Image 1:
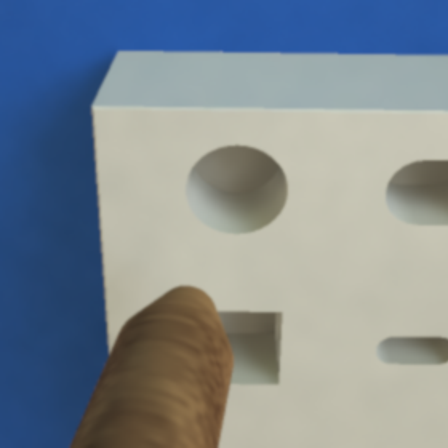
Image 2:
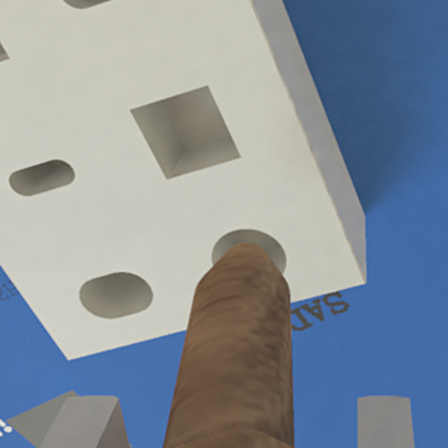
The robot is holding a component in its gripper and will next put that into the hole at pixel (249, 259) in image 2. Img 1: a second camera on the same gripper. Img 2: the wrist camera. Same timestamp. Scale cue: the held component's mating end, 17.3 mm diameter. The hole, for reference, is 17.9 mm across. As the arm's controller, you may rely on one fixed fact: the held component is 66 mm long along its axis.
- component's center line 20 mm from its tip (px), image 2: (238, 340)
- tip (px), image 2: (245, 260)

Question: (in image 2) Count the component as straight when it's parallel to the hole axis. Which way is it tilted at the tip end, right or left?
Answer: left

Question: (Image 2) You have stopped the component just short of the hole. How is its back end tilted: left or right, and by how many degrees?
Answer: Right, 7°
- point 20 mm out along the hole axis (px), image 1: (237, 262)
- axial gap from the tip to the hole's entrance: 16 mm
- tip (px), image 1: (188, 308)
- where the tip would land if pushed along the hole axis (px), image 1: (194, 246)
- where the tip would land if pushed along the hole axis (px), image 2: (259, 212)
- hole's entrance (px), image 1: (236, 190)

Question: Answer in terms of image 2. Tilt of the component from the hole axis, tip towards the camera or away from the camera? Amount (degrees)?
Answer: 3° away

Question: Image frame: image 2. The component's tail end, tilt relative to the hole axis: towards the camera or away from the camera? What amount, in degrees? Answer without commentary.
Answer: 3° towards

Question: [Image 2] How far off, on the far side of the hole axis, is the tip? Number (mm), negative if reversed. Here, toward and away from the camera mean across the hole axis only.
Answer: -14
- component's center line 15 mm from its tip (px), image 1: (166, 380)
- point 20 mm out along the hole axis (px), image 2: (230, 326)

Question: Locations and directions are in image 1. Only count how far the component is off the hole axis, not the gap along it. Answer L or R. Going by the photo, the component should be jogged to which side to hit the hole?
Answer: R

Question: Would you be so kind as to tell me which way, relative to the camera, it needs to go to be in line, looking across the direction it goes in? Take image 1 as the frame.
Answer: Toward the camera
